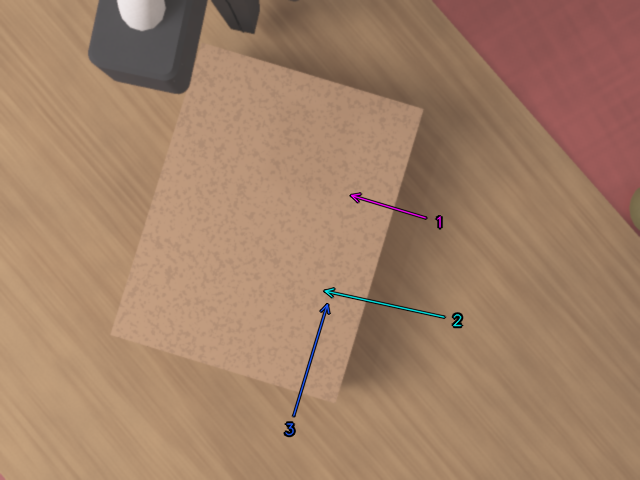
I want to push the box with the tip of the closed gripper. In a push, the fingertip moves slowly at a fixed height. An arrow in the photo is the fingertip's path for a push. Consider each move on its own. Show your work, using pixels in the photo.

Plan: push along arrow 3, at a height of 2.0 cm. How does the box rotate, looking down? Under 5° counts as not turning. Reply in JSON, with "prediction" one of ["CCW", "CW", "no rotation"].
Center of mass: (271, 223)
Path: (293, 415) to (327, 304)
Looking along the push, its line passes 4.2 cm right of the center of mass.
Pushing on the right turns it counterclockwise.
Answer: {"prediction": "CCW"}

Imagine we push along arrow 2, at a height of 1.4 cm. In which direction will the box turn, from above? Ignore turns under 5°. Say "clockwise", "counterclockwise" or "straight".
Center of mass: (271, 223)
Path: (444, 317) to (325, 291)
Looking along the push, its line passes 3.0 cm left of the center of mass.
Pushing on the left turns it clockwise.
Answer: clockwise
